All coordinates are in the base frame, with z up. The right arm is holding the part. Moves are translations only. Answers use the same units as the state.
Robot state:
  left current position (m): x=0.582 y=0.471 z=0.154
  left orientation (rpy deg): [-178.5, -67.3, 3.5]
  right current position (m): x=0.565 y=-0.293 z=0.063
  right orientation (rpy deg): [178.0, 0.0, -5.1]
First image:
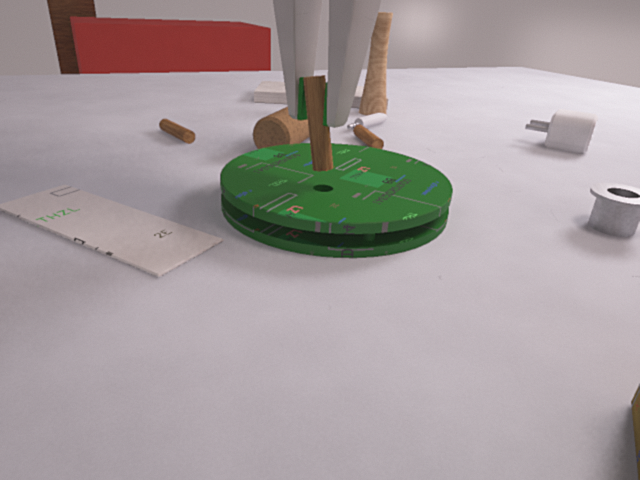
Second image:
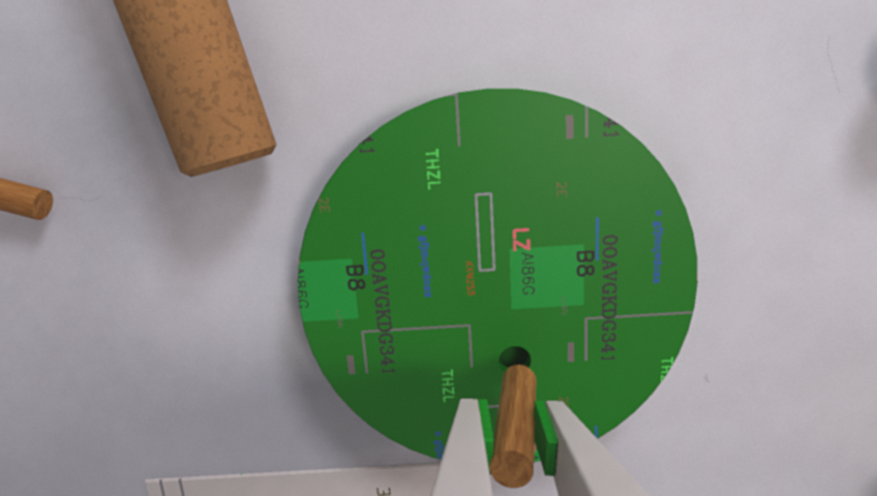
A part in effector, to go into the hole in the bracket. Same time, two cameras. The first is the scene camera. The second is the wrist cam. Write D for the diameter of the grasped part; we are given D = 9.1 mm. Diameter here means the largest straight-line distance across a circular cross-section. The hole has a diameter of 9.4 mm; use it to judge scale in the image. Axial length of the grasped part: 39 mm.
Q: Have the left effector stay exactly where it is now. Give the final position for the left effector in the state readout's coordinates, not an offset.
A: x=0.582 y=0.471 z=0.154
